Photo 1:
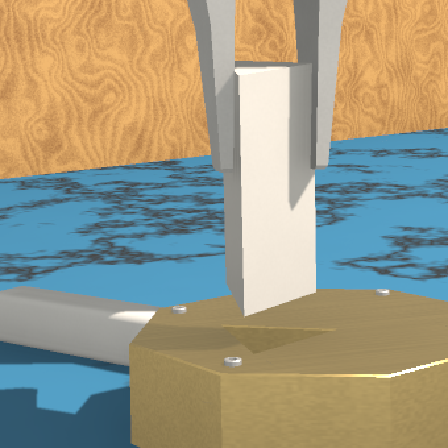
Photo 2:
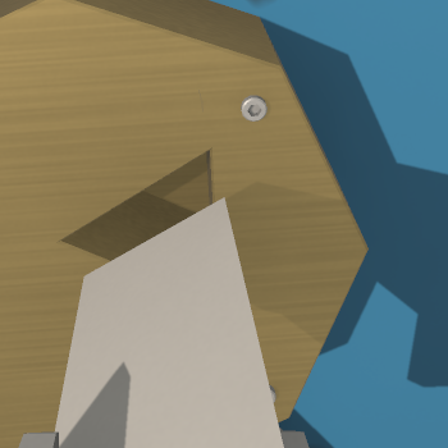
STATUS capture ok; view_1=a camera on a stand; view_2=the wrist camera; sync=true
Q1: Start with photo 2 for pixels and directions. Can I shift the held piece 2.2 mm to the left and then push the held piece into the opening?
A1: Not yet. Tilt the held piece's tail end 8.0° away from the viewer, pivoting on its tip. Twist it 4.7° anticlockwise, as seen from its tail end. Then make that move, and guide it straight in.
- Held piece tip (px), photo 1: (262, 296)
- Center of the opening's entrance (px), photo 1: (270, 335)
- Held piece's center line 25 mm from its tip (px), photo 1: (260, 199)
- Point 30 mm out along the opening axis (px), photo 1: (268, 215)
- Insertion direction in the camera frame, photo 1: [0.02, 1.00, 0.01]
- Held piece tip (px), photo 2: (176, 274)
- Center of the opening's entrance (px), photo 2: (163, 234)
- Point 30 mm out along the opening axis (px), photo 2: (159, 402)
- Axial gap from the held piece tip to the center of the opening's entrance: 10.0 mm
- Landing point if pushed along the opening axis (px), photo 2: (176, 230)
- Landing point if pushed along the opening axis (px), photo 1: (263, 336)

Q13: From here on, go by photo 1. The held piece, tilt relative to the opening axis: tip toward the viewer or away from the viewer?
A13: Away

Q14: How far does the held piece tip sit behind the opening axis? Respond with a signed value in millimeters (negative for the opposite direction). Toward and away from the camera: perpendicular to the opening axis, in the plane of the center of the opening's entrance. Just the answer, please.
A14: -1.2

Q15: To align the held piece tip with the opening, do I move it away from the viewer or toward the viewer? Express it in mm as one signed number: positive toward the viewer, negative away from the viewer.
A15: -1.2
